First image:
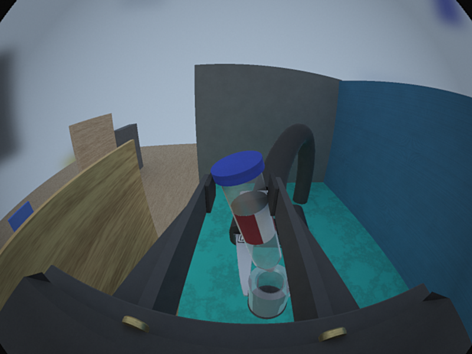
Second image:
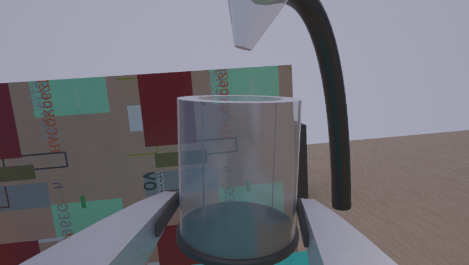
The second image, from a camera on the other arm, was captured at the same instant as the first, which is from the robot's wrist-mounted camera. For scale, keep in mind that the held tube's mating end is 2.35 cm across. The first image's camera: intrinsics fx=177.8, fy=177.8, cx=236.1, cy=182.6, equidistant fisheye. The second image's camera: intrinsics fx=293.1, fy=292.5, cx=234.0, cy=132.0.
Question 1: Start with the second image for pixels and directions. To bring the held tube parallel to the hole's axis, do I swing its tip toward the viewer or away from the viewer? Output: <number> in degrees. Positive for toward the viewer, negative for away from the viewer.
-3.7
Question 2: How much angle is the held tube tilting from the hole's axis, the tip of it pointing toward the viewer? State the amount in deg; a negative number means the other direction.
3.7
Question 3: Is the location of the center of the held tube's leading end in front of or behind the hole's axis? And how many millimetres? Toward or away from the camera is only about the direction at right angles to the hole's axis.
In front, 1.5 mm
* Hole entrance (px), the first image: (270, 280)
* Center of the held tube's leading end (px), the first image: (270, 269)
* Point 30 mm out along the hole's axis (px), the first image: (273, 261)
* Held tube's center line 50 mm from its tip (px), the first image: (259, 233)
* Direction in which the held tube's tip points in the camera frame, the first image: [0.29, 0.83, 0.47]
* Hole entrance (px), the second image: (239, 98)
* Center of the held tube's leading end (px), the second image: (242, 48)
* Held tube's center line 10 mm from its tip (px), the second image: (250, 18)
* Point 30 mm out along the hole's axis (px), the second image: (240, 7)
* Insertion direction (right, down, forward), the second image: [-0.01, 0.98, 0.18]
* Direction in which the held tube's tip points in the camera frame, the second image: [-0.24, 0.96, 0.11]
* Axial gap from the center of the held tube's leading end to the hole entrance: 16.7 mm
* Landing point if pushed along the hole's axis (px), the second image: (242, 98)
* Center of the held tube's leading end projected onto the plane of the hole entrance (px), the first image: (269, 279)
